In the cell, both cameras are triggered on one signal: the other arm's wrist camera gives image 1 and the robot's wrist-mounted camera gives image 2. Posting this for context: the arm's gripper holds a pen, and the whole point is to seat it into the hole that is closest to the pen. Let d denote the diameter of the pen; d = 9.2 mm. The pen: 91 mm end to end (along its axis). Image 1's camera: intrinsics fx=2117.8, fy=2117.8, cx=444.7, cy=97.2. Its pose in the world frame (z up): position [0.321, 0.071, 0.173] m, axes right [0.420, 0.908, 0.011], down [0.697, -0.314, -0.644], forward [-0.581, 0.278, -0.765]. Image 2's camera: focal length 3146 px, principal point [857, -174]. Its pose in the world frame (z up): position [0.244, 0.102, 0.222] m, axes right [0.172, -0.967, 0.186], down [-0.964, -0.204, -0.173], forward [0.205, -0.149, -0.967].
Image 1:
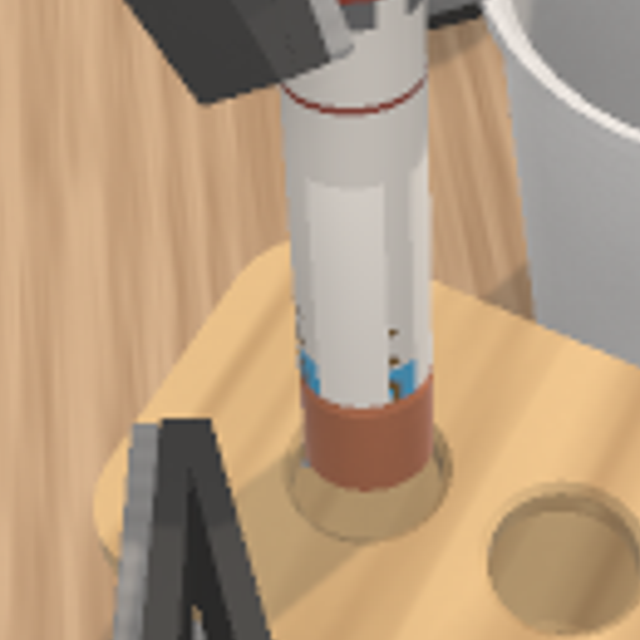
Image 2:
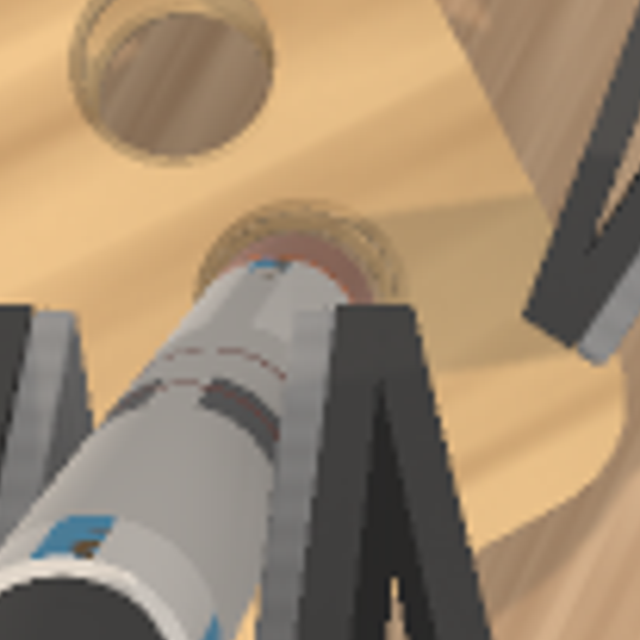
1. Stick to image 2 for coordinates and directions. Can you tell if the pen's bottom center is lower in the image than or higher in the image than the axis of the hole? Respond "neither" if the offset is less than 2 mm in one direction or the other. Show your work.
Bottom at [293, 313], hole at [302, 305]
Gap along the axis ≈ 0.9 mm
Pushed straight in, it lands at [293, 313]
Its miss has a component of 8.0 px down in the image
Scale that way ≈ 17.92 px/mm
Offset = 8.0 / 17.92 = 0.4 mm
So: neither

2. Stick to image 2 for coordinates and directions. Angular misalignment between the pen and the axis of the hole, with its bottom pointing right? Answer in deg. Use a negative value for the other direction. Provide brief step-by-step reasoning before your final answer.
Bottom at [293, 313]
50 mm back along its center line: [154, 538]
If it were straight, that would be at [308, 284]
The difference has a component of 145.7 px left
At about 25.14 px/mm, that's 145.7 / 25.14 = 5.8 mm
Its tail end leans asin(5.8 / 50) = 7° that way, so its bottom points right
So: 7

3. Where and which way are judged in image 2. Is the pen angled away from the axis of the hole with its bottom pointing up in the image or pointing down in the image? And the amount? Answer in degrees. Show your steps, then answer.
Bottom at [293, 313]
50 mm back along its center line: [154, 538]
If it were straight, that would be at [308, 284]
The difference has a component of 254.0 px down in the image
At about 25.11 px/mm, that's 254.0 / 25.11 = 10.1 mm
Its tail end leans asin(10.1 / 50) = 12° that way, so its bottom points up in the image
So: Up, 12°
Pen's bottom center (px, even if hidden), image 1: [369, 452]
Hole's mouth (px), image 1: [367, 467]
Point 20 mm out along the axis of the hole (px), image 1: [362, 308]
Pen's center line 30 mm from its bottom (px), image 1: [354, 117]
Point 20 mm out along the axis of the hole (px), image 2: [308, 295]
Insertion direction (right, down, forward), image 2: [-0.19, 0.17, 0.97]
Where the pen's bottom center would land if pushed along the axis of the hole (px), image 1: [369, 459]

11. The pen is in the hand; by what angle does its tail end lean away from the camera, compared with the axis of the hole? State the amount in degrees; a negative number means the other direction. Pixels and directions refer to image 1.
13

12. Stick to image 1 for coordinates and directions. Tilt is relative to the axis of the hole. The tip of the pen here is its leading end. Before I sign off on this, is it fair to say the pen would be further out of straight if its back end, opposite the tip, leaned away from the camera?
Yes
